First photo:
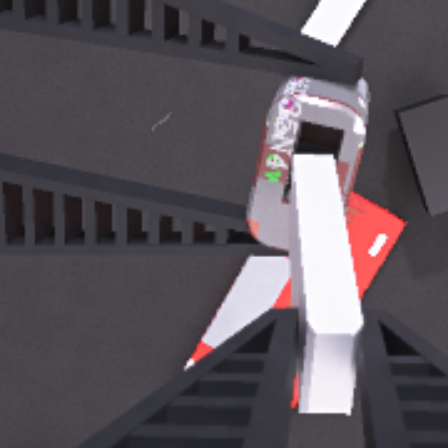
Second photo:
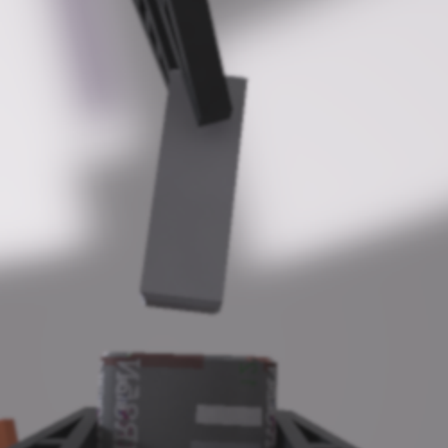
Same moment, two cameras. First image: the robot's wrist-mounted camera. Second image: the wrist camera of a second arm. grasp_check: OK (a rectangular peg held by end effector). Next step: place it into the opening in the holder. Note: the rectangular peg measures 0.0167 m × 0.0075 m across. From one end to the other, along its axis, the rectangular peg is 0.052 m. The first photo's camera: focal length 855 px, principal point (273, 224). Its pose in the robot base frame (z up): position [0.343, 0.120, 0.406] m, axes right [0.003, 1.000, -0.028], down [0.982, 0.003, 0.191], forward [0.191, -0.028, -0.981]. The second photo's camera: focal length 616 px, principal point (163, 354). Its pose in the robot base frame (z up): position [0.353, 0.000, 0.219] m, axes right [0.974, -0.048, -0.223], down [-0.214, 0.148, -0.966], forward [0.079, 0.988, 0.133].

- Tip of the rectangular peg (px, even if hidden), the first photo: (309, 191)
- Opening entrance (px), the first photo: (312, 167)
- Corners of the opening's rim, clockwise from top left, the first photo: (299, 119), (345, 130), (324, 213), (281, 202)
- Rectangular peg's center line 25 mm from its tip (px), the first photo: (317, 264)
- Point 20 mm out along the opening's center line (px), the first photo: (302, 209)
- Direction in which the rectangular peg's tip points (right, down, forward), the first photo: [-0.02, -0.52, 0.85]
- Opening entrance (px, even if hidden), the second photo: (174, 355)
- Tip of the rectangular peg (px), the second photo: (180, 307)
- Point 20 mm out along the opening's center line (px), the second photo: (177, 257)
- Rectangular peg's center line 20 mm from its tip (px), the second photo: (191, 216)
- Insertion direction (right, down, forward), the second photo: [-0.04, 1.00, -0.04]
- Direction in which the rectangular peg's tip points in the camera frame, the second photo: [-0.13, 0.97, -0.20]
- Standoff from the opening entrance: 10.0 mm
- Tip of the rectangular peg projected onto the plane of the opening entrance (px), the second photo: (178, 356)
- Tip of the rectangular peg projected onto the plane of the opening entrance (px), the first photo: (314, 171)

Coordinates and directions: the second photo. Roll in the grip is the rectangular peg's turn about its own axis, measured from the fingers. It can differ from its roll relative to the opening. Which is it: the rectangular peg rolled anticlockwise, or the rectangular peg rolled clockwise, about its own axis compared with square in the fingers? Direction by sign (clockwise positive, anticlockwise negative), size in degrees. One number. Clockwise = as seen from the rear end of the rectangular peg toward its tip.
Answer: 5

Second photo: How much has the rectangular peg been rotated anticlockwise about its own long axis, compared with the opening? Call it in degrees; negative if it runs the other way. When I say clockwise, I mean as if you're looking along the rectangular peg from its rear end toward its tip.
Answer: 8

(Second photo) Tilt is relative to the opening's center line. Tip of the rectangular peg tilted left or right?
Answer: Left

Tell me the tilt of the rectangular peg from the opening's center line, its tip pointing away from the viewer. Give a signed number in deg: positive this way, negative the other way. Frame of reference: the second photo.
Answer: -9

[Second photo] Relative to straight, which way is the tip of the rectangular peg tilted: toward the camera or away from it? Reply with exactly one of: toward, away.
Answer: toward

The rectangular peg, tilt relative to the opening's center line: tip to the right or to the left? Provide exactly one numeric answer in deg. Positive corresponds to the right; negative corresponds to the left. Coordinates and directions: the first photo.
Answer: -10
